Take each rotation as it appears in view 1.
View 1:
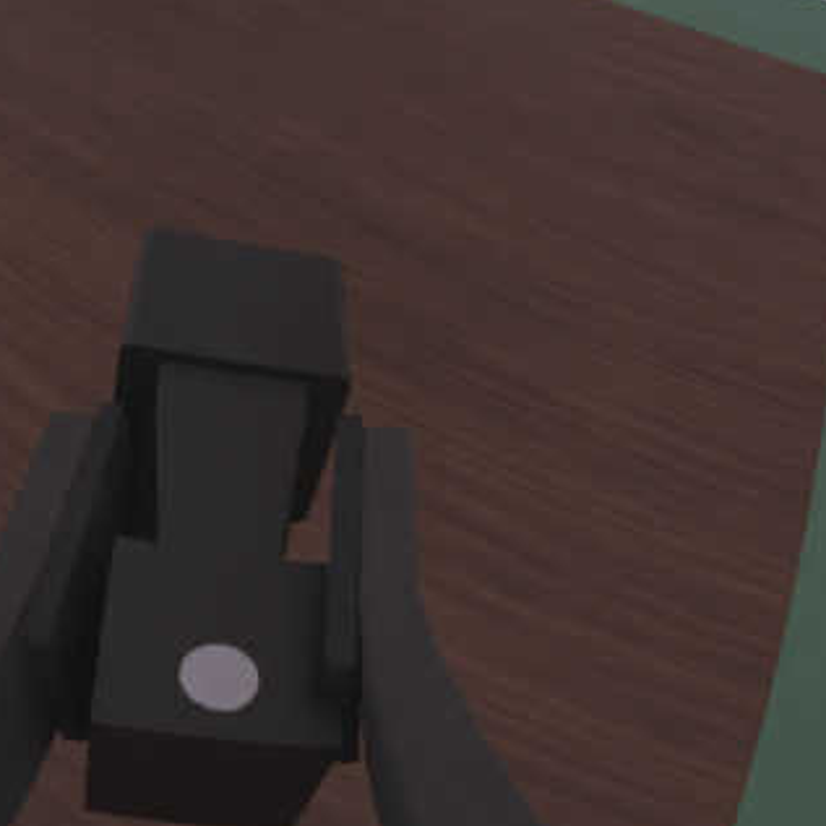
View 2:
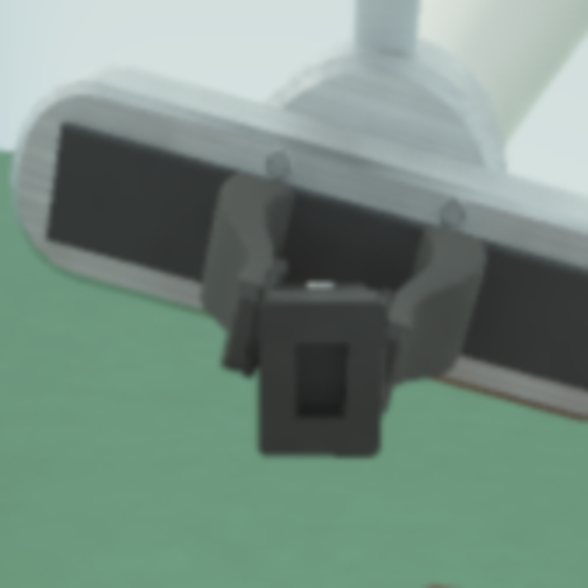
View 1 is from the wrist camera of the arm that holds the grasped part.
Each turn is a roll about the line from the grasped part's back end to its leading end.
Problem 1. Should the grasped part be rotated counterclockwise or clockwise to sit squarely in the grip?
counterclockwise
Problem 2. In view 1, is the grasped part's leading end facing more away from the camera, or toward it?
away
